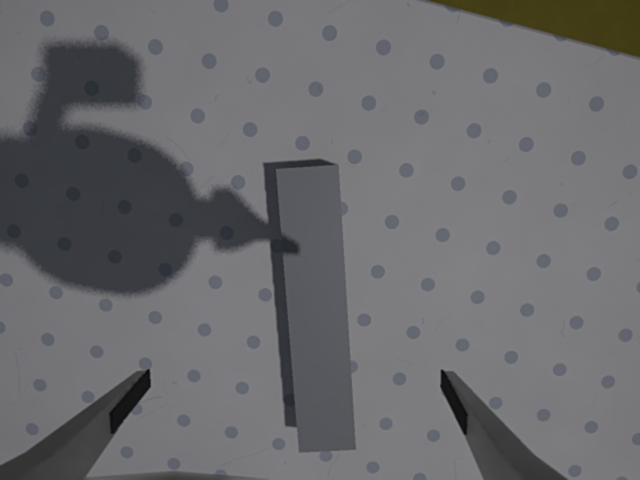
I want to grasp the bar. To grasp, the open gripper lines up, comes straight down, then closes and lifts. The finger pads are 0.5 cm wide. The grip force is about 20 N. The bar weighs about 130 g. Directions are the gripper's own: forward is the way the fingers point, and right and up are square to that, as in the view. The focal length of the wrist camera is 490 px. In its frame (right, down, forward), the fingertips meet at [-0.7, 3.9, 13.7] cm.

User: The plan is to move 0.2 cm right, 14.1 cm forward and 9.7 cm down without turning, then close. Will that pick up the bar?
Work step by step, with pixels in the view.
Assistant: Open fingertips: [248, 428] and [385, 429]
Their height above the table: 1.7 cm
Way in: clear.
The fingers overlap it by 1.0 cm from their tips.
Width at the pads: 3.2 cm
Once gripped, the pads press on it head-on.
Weight: about 130 g
Center of mass: [318, 308], 7.3 cm horizontally from the middle of where it's gripped
The pads can hold that.
Answer: Yes.

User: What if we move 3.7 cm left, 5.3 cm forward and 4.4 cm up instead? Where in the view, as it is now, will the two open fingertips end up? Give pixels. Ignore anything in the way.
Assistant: [95, 205] and [311, 204]

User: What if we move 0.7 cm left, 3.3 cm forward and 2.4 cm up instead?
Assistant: [161, 270] and [401, 269]
